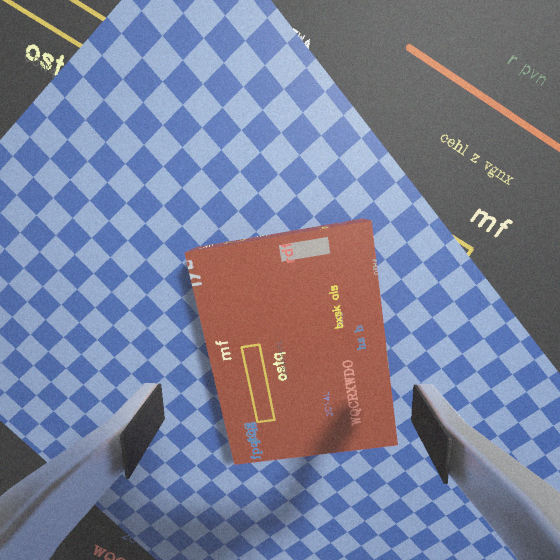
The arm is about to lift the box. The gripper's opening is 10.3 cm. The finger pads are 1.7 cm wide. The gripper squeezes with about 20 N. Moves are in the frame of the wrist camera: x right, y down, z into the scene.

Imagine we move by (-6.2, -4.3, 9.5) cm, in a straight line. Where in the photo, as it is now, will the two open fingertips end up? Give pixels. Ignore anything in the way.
(120, 291) and (268, 290)

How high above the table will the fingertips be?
-3.2 cm

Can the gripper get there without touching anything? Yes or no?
No
